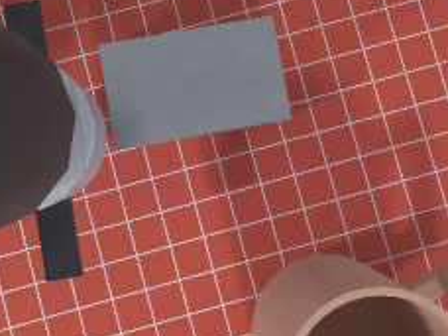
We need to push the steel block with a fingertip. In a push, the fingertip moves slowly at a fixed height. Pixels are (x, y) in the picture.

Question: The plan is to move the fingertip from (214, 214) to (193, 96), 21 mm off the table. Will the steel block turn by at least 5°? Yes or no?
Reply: No
